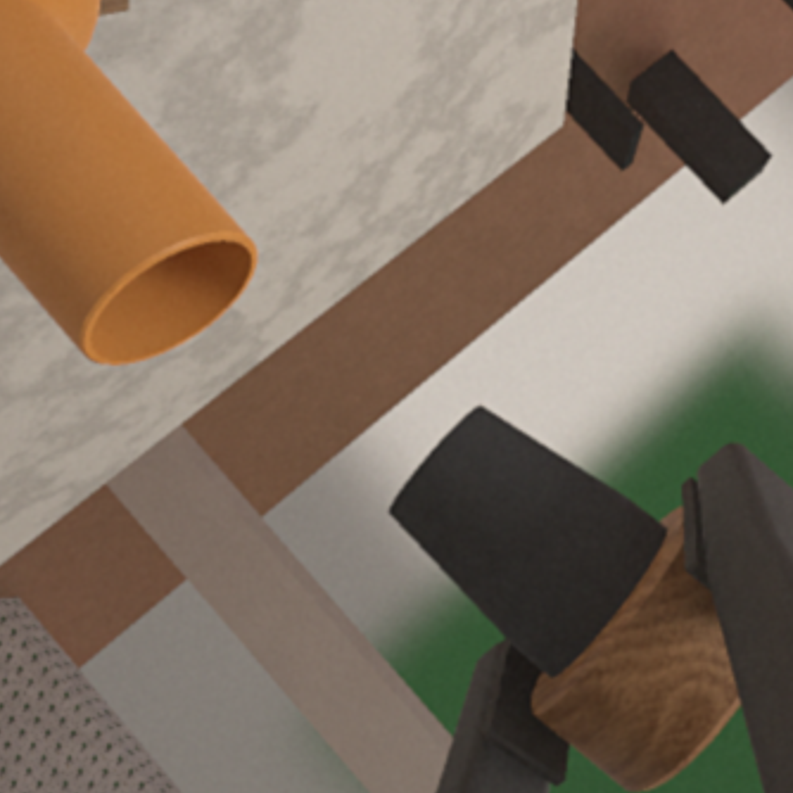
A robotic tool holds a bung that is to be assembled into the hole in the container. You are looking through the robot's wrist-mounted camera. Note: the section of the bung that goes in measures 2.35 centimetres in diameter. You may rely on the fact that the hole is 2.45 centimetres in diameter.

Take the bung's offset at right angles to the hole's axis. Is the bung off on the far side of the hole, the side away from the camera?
No
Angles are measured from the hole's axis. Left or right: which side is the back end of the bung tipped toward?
Right
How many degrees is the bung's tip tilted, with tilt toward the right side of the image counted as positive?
-9°
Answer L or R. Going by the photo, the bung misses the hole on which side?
R
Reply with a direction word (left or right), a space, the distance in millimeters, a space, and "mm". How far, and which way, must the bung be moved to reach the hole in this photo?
left 12 mm
